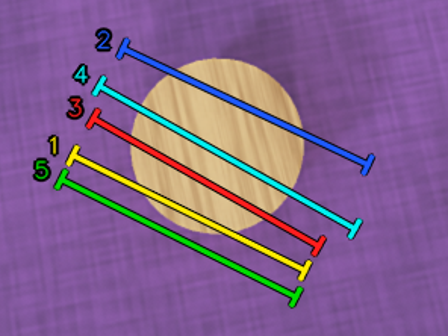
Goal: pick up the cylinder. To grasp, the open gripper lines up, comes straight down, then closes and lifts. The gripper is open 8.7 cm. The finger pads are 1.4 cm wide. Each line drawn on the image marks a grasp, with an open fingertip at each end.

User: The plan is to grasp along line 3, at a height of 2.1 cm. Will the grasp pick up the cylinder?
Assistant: Yes
